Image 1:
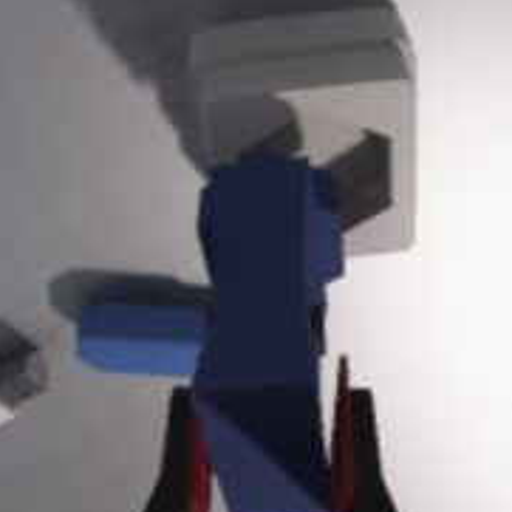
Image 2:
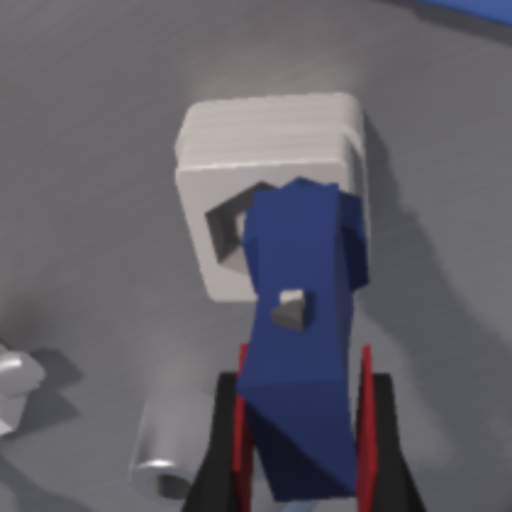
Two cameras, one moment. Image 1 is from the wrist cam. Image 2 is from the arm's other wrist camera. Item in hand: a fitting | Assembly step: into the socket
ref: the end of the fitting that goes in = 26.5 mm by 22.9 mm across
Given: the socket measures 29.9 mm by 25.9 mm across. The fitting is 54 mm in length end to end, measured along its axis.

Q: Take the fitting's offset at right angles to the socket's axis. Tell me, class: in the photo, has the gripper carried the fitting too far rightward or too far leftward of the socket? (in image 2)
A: It has carried it too far rightward.

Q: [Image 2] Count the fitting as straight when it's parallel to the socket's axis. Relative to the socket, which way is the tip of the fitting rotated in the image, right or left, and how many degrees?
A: Left, 4 degrees

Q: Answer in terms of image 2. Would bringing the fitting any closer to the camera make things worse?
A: Yes

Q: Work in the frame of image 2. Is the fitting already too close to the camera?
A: Yes
